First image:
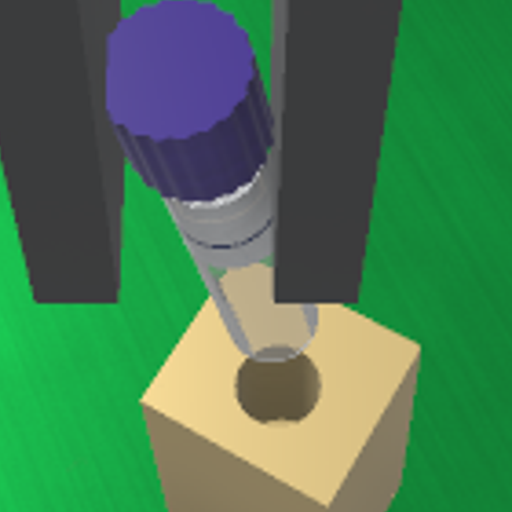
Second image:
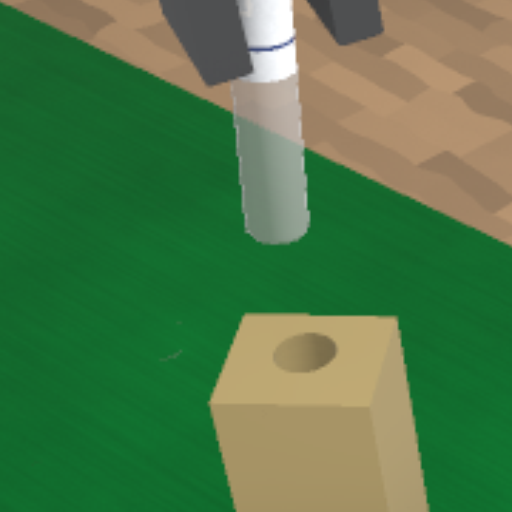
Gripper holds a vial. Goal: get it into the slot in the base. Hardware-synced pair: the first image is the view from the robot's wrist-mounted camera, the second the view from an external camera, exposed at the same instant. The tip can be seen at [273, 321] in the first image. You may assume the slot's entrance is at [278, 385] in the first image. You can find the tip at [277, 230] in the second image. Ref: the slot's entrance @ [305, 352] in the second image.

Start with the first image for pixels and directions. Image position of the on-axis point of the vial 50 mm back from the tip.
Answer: [196, 124]

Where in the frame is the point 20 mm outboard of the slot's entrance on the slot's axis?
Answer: [274, 320]

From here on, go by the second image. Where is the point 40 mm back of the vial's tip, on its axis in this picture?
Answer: [257, 7]

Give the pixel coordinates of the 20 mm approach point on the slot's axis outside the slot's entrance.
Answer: [286, 260]

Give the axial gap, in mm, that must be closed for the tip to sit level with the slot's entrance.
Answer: 24.9 mm

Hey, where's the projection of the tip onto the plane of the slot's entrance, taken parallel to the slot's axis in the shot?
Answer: [301, 345]

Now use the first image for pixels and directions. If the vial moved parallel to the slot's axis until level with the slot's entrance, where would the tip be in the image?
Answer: [277, 402]

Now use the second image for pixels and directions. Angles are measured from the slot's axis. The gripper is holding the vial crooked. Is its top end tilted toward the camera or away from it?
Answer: away

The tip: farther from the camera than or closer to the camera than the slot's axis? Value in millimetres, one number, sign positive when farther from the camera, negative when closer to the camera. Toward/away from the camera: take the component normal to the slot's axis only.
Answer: 2.2

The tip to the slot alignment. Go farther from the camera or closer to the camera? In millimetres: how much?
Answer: Closer, 2.2 mm

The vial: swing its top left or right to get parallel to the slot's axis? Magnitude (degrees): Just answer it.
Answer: Left, 5.5°

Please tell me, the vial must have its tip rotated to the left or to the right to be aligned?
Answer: To the right.

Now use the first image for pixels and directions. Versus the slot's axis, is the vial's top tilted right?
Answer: No

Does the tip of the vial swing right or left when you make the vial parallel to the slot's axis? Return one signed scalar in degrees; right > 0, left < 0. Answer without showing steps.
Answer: -6.7
